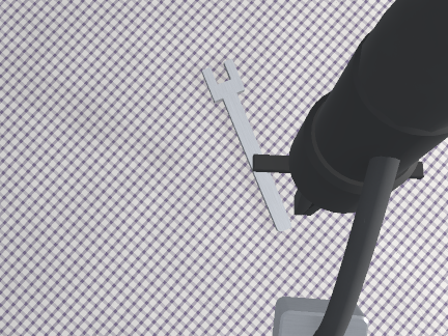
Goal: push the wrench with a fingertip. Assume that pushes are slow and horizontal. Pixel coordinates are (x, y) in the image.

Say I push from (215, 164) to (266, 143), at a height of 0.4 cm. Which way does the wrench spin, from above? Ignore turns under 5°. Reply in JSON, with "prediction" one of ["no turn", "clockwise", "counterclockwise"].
{"prediction": "counterclockwise"}

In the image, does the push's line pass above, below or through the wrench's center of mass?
Below it

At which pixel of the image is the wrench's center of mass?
(247, 139)
